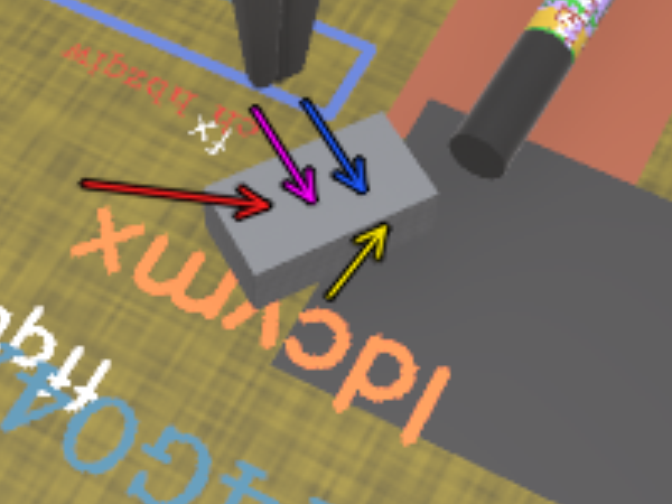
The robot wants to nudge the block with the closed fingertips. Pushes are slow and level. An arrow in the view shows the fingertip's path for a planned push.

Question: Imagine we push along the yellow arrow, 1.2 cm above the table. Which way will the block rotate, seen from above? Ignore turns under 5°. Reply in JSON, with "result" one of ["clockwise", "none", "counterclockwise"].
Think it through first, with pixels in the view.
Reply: The push goes from [329, 296] to [383, 228].
In the view, it goes mostly up.
The center of mass is at [319, 209]. Projected to the push's height, it's at [320, 202].
The push's line passes right of the center of mass.
Pushing up, right of the center of mass, turns it counterclockwise.
Answer: {"result": "counterclockwise"}
